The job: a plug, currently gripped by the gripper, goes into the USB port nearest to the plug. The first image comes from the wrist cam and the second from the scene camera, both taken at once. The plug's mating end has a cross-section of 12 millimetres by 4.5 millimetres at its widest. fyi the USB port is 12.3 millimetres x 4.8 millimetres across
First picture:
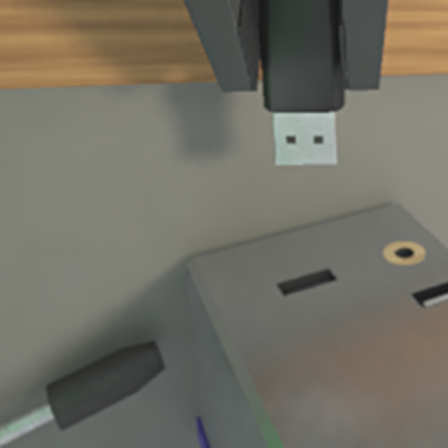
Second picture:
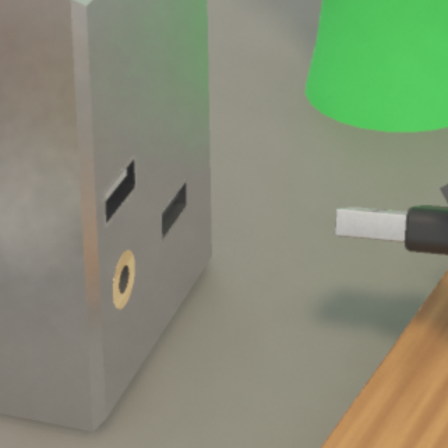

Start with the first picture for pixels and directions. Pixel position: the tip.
x=306, y=159
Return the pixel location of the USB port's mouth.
x=307, y=282
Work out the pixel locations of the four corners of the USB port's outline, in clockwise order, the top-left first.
x=276, y=284, x=329, y=268, x=338, y=280, x=283, y=296
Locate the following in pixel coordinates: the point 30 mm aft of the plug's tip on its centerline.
x=301, y=16
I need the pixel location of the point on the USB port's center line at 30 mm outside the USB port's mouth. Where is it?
x=301, y=155
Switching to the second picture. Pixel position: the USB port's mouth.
x=174, y=210
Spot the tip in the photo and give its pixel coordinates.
x=343, y=221
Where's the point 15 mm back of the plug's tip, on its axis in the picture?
x=431, y=229
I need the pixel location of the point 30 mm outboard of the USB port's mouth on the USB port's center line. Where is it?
x=341, y=236
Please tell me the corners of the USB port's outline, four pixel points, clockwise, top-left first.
x=185, y=181, x=186, y=205, x=162, y=239, x=161, y=214
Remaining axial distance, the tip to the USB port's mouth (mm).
30 mm
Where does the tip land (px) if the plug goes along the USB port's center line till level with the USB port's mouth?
x=173, y=195
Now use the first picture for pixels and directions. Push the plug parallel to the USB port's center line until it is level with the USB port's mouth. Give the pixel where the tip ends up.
x=311, y=289
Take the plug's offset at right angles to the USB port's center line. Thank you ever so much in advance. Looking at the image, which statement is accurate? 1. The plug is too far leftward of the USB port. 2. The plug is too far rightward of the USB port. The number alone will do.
2
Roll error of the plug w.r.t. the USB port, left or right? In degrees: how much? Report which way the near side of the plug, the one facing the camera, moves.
left, 27°
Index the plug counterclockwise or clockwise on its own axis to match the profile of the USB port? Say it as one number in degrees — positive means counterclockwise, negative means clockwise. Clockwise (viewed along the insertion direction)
27
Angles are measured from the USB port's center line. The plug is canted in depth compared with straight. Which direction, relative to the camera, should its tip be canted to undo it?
Toward the camera
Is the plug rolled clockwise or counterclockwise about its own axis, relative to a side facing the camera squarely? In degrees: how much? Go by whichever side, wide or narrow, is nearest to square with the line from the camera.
clockwise, 6°
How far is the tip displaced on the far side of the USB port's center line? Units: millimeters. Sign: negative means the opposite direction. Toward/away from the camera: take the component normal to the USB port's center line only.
-3
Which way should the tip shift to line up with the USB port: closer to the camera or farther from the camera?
farther
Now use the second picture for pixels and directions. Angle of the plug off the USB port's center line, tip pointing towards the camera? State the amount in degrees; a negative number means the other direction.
-1
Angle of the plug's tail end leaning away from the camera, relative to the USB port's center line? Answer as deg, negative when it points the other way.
-1
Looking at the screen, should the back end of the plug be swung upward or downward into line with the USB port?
downward
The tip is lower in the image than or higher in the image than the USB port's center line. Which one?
higher
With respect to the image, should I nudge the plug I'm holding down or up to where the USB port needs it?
down
